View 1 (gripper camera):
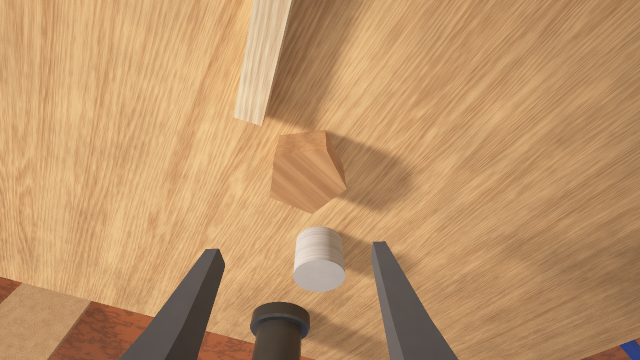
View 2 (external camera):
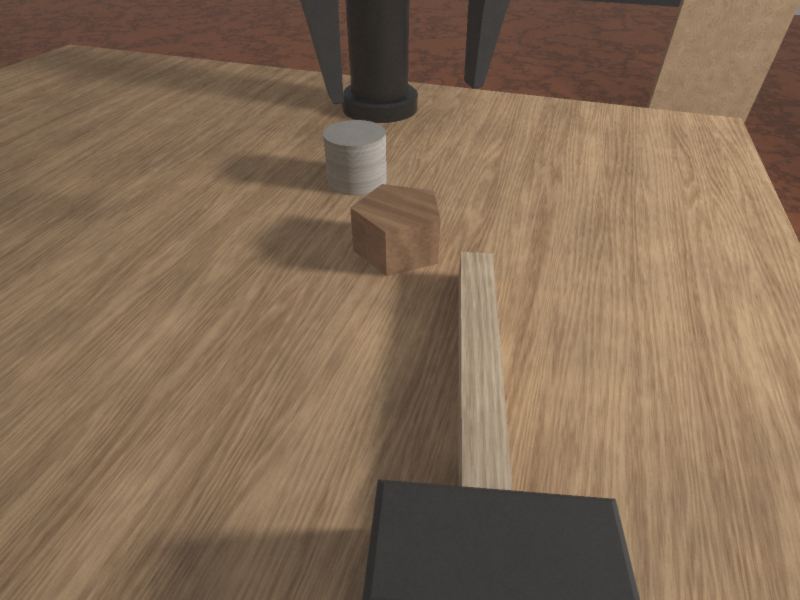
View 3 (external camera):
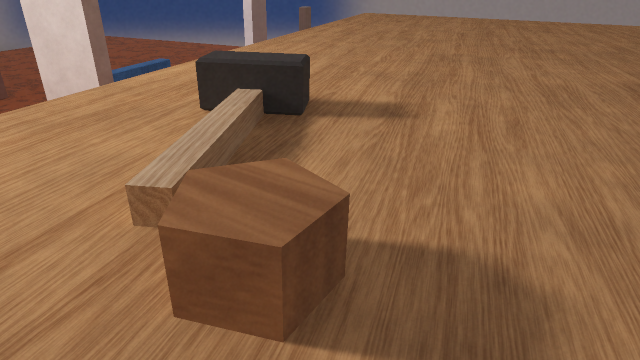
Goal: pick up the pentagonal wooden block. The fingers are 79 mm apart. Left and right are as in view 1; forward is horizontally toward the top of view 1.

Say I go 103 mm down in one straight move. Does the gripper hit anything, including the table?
No
